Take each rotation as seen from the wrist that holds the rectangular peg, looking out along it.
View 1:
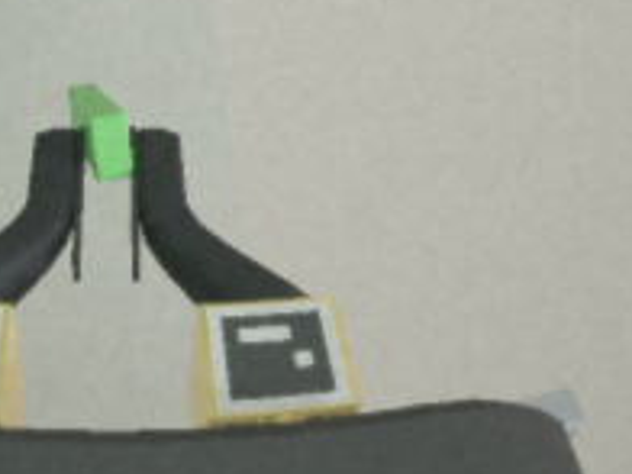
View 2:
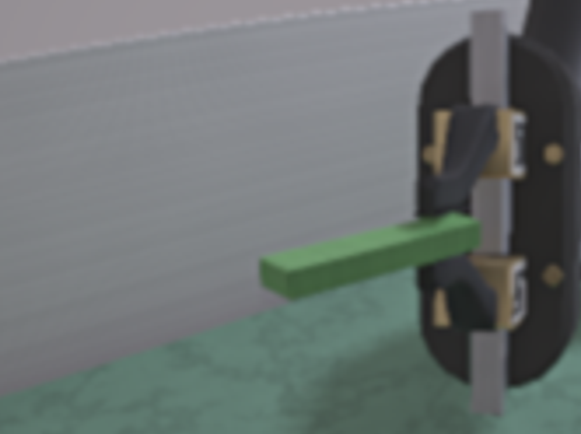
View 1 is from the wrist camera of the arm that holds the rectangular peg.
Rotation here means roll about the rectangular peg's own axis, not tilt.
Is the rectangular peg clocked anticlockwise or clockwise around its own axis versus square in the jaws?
anticlockwise
